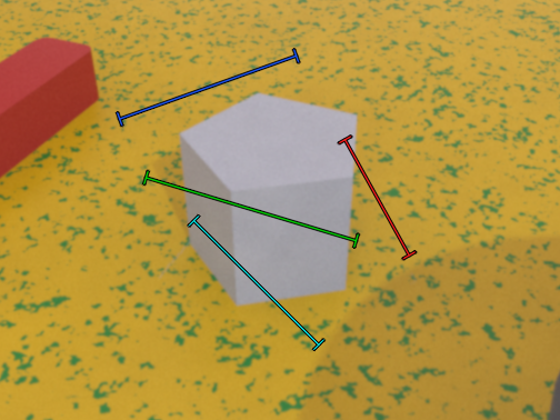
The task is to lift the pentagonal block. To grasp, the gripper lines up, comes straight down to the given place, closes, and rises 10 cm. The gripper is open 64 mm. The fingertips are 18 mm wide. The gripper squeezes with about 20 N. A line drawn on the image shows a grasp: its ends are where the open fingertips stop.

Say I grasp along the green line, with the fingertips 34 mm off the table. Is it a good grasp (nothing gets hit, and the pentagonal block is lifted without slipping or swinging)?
No
